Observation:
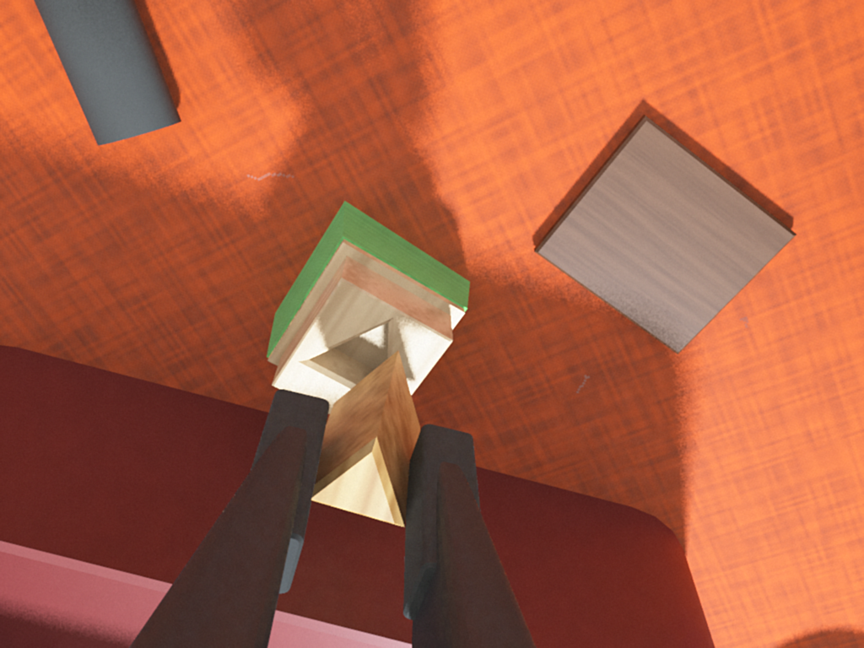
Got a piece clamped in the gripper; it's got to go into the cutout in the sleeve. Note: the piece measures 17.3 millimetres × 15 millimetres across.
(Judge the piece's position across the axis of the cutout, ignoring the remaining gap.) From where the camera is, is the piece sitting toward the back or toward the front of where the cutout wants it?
back
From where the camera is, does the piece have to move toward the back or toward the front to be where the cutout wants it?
front
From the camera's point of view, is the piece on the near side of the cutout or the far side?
The far side.
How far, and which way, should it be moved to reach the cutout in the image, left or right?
5.3 mm left
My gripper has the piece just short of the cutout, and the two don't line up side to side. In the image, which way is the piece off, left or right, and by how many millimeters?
Right, 5.3 mm
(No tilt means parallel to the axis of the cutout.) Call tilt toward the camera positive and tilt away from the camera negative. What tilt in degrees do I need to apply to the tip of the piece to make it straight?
+3°
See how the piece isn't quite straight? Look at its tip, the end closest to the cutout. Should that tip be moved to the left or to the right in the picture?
Left
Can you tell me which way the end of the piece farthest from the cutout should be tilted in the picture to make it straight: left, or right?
Right
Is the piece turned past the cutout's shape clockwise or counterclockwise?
counterclockwise
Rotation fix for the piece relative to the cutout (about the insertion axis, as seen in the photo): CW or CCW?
CW
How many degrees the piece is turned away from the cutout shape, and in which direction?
16° counterclockwise
